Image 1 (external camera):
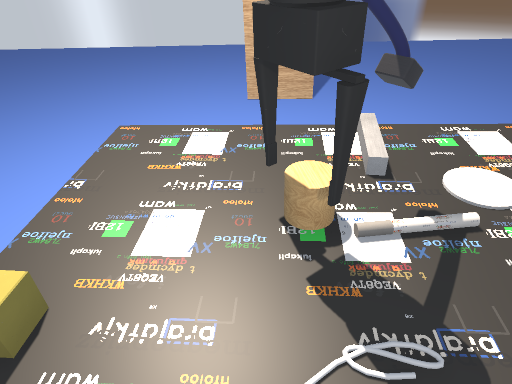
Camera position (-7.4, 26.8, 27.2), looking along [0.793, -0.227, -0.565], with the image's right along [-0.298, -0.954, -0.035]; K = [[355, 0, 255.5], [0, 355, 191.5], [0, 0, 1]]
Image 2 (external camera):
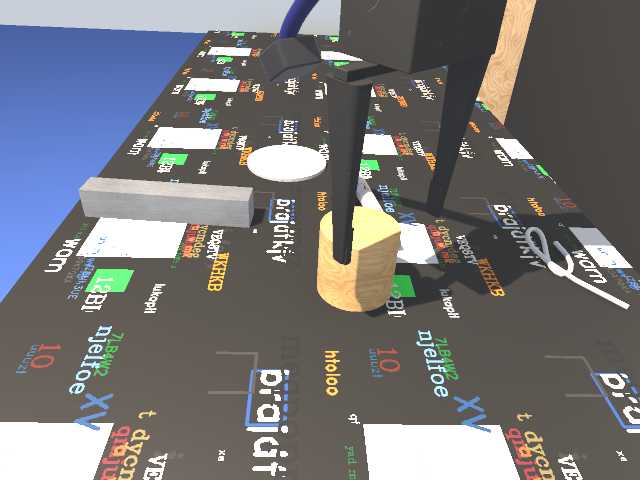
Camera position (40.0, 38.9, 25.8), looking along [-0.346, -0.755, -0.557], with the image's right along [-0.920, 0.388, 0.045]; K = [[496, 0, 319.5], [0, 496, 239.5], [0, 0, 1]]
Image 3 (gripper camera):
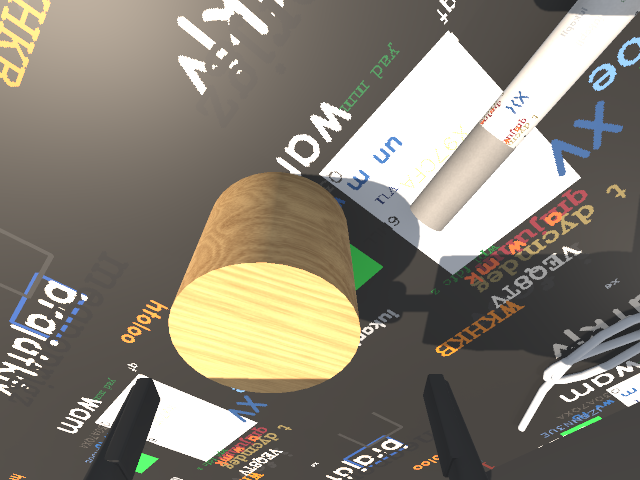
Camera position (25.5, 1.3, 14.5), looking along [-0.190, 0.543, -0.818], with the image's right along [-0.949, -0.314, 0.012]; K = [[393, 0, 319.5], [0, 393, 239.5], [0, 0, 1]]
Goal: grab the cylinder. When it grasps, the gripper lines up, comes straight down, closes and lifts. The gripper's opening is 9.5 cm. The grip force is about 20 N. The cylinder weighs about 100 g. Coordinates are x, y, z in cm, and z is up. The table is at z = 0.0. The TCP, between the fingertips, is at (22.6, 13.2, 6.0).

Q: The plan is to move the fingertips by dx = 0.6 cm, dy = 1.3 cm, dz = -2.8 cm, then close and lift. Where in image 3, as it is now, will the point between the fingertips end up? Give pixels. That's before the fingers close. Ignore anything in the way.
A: (272, 344)

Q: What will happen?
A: A finger catches its edge, and pushes it aside.
